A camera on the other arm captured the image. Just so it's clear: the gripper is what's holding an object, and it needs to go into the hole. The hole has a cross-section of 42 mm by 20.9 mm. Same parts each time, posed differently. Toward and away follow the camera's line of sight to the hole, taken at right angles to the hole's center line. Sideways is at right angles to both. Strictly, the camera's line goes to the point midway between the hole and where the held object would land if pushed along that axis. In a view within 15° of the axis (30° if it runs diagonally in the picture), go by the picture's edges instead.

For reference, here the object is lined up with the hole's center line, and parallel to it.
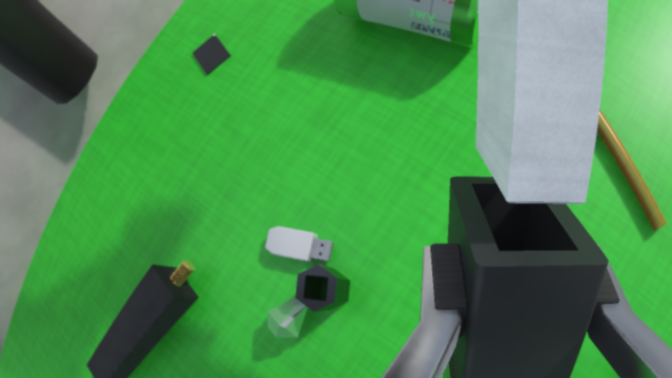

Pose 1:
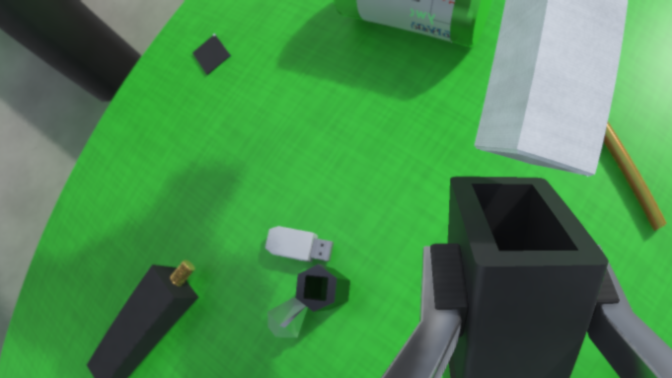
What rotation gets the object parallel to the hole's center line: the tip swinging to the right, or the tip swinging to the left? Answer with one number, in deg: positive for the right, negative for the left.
8

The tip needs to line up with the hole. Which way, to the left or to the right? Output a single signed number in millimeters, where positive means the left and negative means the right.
0.2

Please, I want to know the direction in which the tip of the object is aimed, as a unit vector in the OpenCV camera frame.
[-0.21, 0.93, 0.29]

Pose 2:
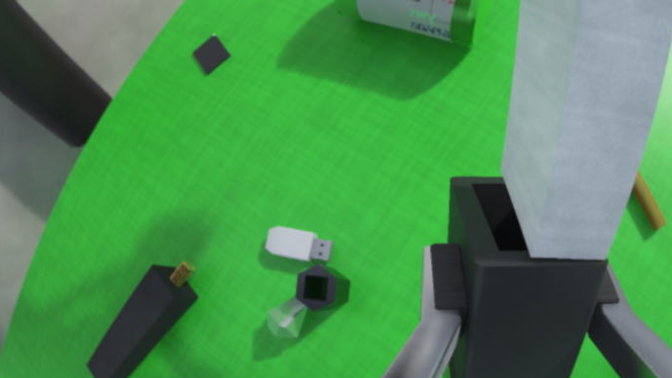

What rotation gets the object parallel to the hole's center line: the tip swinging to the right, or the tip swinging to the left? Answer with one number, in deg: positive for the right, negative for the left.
4

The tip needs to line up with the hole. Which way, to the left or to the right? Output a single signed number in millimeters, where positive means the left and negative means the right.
7.9

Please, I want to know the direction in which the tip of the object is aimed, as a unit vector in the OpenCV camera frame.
[0.02, 0.75, 0.66]

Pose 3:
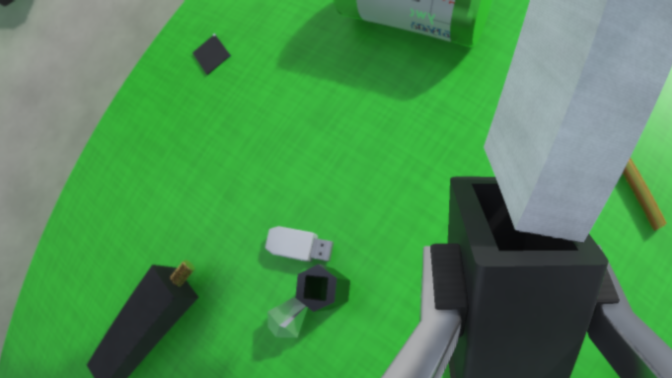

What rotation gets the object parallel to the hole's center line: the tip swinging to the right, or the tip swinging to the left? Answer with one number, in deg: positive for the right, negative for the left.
15

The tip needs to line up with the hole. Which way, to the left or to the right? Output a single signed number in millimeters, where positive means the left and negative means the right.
2.0

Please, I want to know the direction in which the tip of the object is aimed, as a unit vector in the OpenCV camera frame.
[-0.16, 0.71, 0.69]
